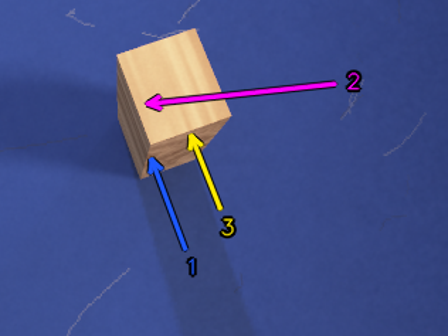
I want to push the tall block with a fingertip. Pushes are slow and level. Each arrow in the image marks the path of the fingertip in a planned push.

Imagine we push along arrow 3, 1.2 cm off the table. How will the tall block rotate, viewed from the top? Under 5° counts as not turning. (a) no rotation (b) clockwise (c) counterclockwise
c
